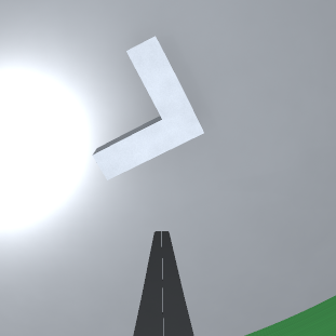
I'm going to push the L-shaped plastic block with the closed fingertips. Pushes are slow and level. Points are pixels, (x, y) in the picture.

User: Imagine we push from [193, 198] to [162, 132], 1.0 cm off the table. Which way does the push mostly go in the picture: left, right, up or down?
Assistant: up

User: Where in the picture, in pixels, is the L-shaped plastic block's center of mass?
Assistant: [152, 115]

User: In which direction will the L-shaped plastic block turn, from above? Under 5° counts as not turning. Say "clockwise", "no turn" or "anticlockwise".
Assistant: no turn
